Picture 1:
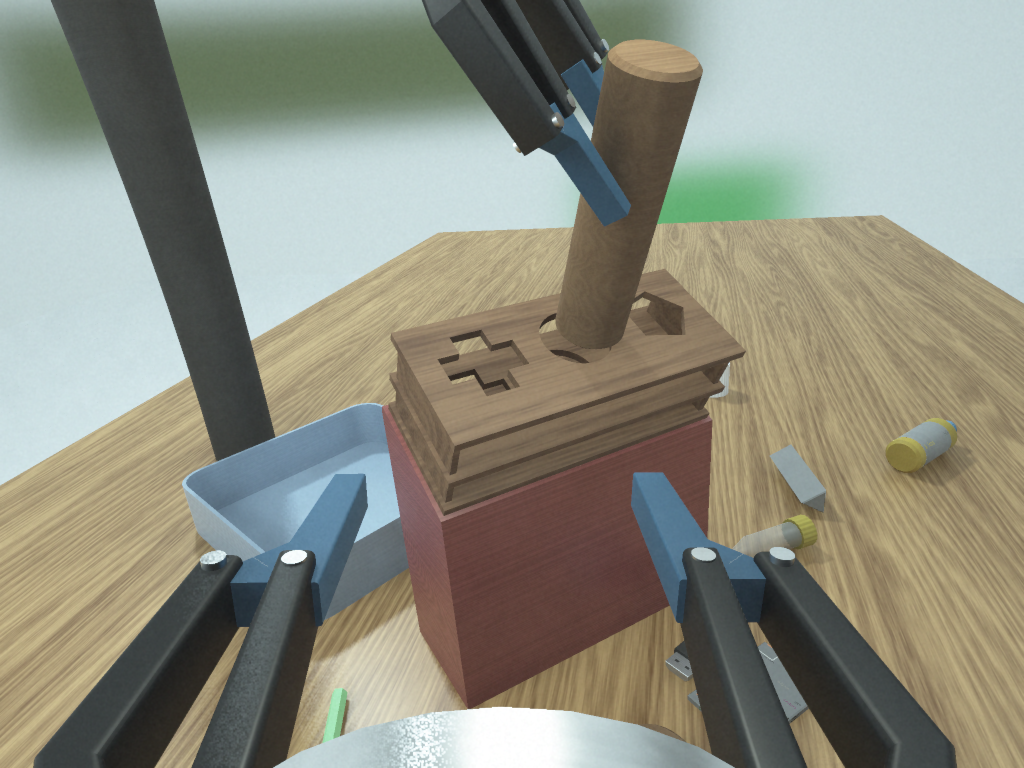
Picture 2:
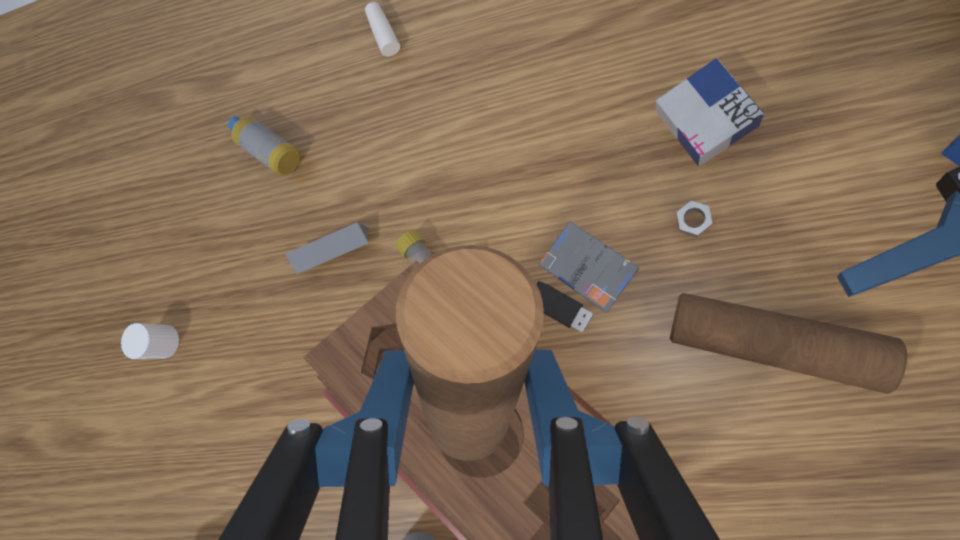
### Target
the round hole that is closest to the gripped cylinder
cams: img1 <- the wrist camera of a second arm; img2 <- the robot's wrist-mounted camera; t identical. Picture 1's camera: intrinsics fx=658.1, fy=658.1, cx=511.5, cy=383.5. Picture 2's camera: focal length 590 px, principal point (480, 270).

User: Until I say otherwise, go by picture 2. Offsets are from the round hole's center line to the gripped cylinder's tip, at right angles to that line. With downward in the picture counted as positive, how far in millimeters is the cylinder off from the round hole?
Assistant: -4.3 mm
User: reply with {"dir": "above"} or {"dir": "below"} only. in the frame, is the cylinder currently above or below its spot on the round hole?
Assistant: {"dir": "above"}
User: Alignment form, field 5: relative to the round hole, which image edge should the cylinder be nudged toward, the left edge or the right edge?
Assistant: Right edge
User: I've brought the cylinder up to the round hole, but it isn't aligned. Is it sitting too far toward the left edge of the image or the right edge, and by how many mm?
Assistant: The left edge, 4.8 mm
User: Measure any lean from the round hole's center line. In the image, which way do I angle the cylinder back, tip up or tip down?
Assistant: Tip down
